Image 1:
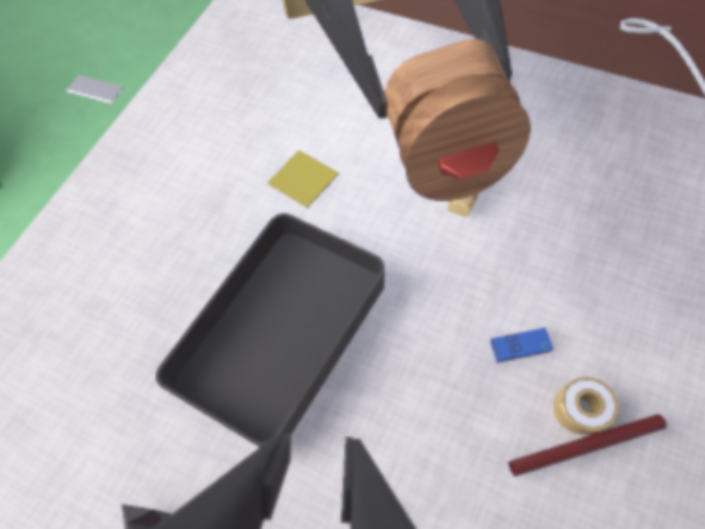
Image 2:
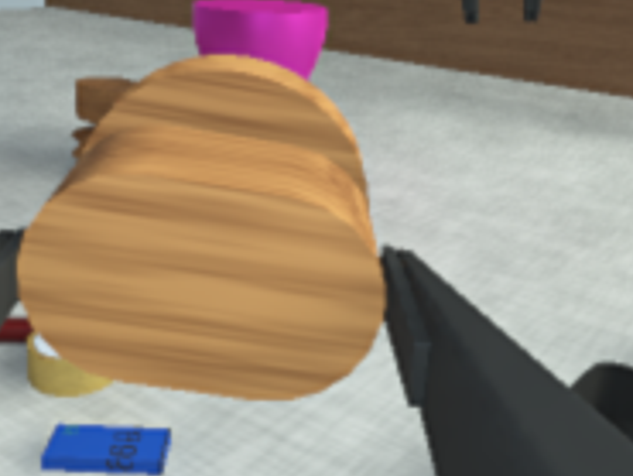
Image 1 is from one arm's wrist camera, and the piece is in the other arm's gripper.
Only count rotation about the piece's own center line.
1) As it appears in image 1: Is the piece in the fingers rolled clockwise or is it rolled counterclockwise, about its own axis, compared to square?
counterclockwise
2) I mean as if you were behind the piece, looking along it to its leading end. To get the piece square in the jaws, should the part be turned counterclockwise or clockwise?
counterclockwise
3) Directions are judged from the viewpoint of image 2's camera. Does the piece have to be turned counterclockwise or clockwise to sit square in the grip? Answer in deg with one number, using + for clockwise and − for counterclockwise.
-6
